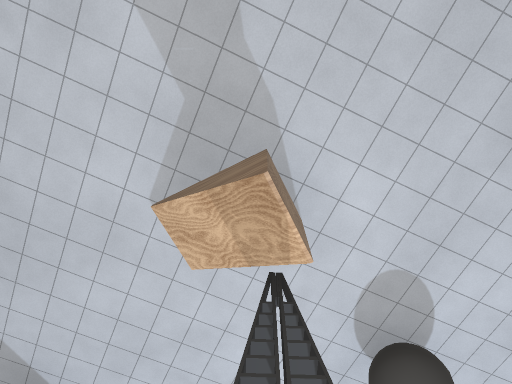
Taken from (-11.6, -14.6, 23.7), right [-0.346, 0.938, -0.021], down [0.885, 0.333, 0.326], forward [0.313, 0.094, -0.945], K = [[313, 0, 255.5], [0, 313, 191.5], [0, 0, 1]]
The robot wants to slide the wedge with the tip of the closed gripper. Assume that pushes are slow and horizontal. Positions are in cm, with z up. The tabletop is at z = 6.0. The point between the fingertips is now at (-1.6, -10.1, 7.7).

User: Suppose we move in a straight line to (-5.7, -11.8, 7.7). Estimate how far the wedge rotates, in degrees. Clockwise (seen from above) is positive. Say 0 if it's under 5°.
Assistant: -27
